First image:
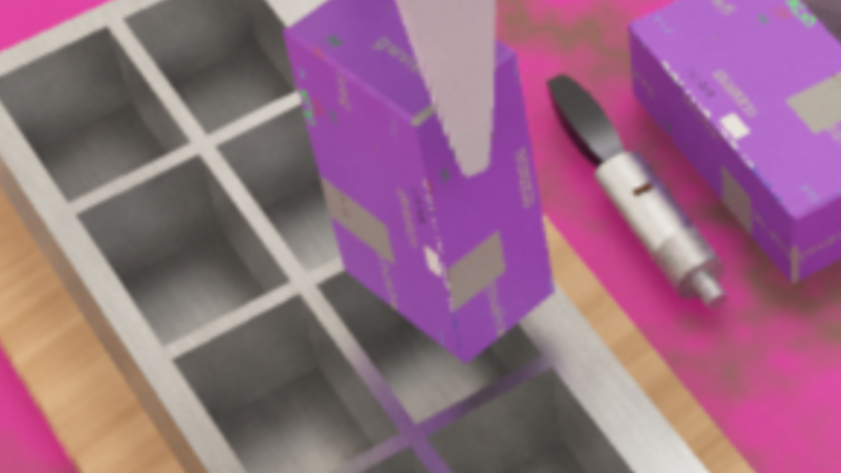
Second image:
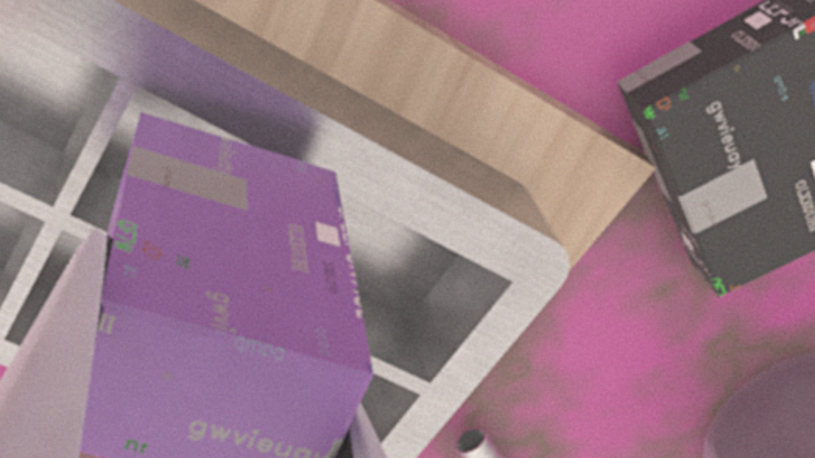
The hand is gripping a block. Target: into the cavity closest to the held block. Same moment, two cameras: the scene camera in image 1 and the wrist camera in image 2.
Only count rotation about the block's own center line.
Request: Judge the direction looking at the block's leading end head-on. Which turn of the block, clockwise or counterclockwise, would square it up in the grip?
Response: counterclockwise
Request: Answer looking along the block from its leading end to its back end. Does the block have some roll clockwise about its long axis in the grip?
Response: yes
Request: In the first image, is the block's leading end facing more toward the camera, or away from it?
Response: away
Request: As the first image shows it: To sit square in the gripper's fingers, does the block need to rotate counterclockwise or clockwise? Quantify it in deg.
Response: clockwise, 19°
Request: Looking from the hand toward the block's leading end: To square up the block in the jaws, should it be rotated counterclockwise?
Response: no
